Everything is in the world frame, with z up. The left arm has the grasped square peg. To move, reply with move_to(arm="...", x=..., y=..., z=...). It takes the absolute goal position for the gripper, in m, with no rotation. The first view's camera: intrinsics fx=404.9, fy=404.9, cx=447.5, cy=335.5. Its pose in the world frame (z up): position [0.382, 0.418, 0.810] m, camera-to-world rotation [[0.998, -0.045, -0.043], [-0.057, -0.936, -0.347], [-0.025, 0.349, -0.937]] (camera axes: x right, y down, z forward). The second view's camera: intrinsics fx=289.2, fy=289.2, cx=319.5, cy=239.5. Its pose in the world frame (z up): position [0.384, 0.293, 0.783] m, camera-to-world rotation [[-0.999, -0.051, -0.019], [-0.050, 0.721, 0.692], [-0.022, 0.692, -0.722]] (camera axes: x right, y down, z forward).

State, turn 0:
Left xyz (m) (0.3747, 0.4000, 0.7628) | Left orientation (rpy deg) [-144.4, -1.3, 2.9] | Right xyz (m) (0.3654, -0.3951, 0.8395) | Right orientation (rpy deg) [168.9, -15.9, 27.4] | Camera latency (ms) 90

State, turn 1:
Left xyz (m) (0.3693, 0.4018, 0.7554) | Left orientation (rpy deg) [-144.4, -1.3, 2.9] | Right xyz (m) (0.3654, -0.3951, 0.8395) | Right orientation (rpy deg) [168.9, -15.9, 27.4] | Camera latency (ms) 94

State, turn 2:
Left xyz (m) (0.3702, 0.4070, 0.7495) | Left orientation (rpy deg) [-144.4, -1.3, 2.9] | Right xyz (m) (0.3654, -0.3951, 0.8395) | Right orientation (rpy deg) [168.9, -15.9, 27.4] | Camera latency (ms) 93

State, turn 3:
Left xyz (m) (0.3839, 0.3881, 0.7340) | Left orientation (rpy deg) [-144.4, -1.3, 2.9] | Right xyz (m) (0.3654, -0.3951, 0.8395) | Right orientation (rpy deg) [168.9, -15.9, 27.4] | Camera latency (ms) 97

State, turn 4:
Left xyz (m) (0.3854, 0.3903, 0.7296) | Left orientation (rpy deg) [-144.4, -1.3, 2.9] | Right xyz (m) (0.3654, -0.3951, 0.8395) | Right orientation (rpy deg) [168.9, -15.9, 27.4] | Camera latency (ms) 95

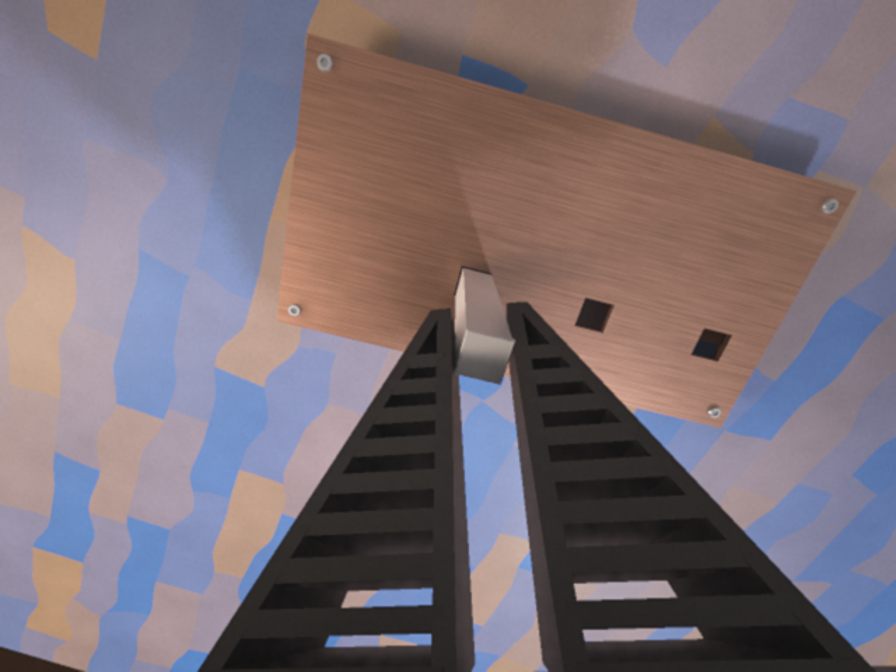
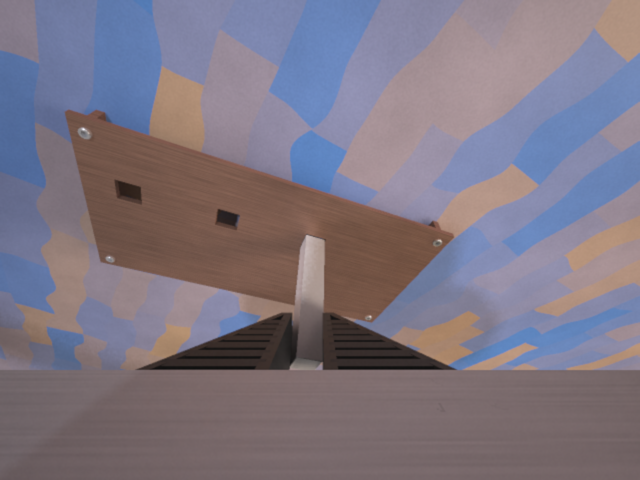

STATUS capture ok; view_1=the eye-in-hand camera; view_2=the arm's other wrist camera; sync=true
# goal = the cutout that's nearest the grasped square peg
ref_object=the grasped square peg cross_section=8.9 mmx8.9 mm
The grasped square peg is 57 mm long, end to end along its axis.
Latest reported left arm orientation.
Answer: [-144.4, -1.3, 2.9]
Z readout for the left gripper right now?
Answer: 0.7296
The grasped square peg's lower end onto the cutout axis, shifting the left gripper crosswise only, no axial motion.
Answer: move_to(arm="left", x=0.3852, y=0.3905, z=0.7296)
